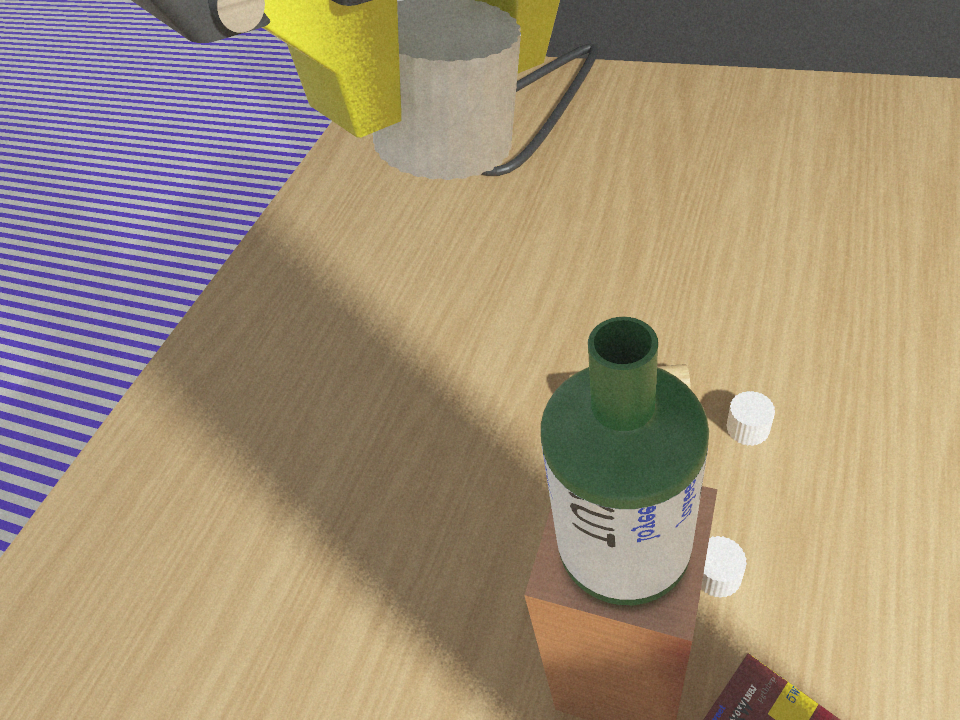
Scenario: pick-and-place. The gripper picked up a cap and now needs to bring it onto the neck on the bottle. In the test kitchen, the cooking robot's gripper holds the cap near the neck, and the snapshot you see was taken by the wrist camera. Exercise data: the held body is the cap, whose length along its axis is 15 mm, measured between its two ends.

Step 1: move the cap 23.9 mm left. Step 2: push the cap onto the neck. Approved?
No. That move goes the wrong way. Tilt the cap's top 11 deg left and 4 deg closer to the camera, pivoting on its bottom. Shift the cap 23.9 mm right. Then guide it straight on.
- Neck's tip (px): (622, 341)
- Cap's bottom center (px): (442, 141)
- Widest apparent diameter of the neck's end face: 71 px
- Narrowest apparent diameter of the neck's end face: 53 px
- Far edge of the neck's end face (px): (617, 315)
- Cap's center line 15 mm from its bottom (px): (443, 29)
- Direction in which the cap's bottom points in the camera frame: [-0.05, 0.69, 0.72]
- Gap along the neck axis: 46.5 mm
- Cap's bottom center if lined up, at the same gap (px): (621, 115)
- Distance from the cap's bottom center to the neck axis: 23.9 mm
